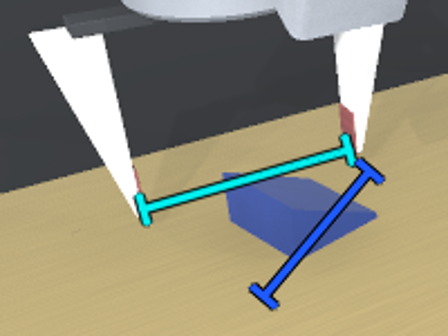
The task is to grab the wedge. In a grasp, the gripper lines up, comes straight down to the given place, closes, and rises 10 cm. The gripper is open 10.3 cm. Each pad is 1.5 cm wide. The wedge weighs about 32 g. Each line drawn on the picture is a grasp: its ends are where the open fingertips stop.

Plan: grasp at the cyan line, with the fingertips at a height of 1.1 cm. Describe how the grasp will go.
It slips out as the fingers close.
